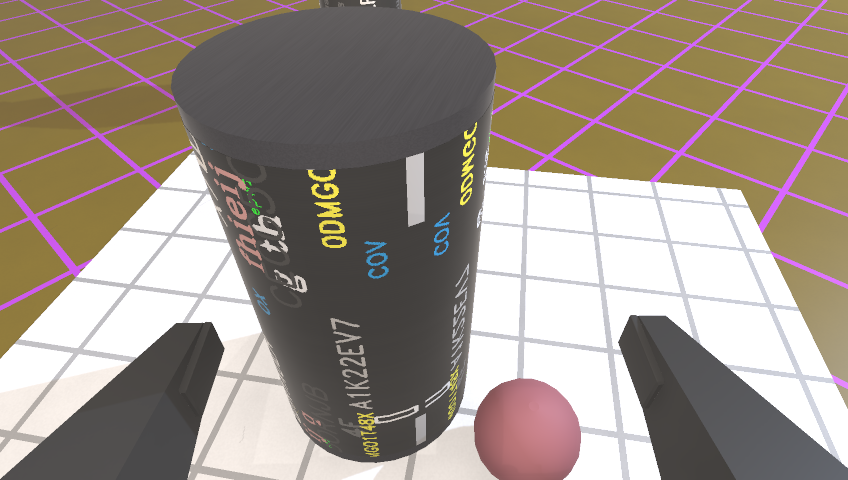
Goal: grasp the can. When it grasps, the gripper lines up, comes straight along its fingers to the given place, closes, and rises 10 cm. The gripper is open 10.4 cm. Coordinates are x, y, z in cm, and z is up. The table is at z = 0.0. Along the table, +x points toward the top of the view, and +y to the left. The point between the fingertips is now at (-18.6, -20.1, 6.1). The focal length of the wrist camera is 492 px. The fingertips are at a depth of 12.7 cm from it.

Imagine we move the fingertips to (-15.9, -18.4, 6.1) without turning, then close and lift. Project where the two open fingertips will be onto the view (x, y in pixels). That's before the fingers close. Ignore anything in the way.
(190, 261) and (540, 255)

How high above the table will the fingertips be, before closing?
6.1 cm

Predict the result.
It's held firmly, and lifts cleanly.
